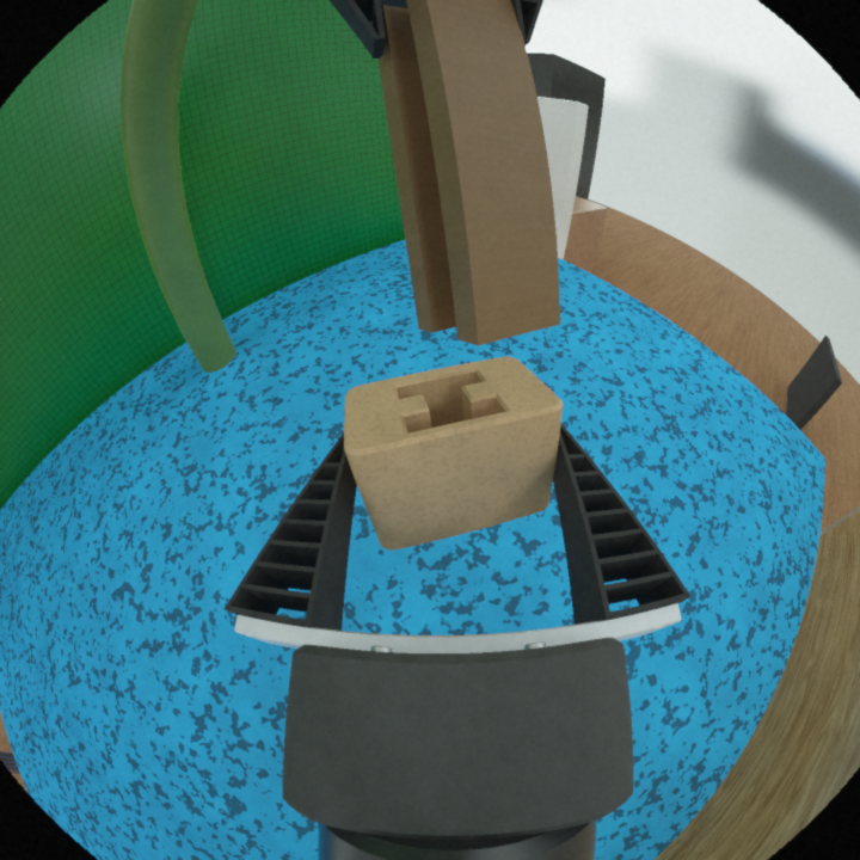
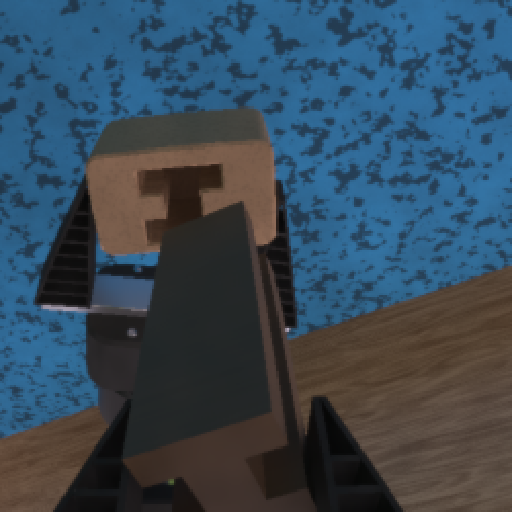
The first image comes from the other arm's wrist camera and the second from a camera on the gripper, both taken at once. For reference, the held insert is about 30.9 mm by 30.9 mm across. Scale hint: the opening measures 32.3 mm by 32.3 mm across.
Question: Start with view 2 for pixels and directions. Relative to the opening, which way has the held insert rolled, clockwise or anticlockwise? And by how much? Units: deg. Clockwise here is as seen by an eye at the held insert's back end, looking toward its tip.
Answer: Anticlockwise, 19°

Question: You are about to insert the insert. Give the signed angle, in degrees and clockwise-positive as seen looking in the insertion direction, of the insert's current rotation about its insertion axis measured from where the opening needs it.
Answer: -19°

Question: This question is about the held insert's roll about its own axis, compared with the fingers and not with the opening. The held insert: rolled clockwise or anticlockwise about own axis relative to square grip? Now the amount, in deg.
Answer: Anticlockwise, 22°

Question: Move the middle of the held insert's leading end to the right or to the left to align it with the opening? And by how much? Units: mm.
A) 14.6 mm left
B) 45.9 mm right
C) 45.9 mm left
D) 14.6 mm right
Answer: A

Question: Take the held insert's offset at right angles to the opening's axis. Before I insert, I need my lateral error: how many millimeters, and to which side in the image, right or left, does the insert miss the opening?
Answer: 14.6 mm, right

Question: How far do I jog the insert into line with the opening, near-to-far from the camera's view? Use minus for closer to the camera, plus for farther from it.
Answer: -6.5 mm

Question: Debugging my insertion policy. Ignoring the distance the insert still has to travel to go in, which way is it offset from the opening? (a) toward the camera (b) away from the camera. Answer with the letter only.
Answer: b

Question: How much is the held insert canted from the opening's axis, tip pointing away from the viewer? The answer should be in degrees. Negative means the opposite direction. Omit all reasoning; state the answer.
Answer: +5

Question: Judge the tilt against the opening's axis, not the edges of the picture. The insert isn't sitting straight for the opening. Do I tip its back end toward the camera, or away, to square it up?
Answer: Away
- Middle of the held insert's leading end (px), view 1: (487, 325)
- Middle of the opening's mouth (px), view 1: (445, 396)
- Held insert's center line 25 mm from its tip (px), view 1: (479, 243)
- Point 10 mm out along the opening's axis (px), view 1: (442, 370)
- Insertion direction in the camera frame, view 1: [0.12, 0.80, 0.58]
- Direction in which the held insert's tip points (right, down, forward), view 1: [0.13, 0.85, 0.50]
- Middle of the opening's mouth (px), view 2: (182, 205)
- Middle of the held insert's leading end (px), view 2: (219, 252)
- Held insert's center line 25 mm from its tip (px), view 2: (220, 283)
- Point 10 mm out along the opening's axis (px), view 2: (181, 215)
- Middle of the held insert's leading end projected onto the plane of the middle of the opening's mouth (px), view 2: (218, 220)
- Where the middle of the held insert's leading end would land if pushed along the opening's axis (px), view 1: (490, 399)

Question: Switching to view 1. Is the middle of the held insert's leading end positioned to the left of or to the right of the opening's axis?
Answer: Right
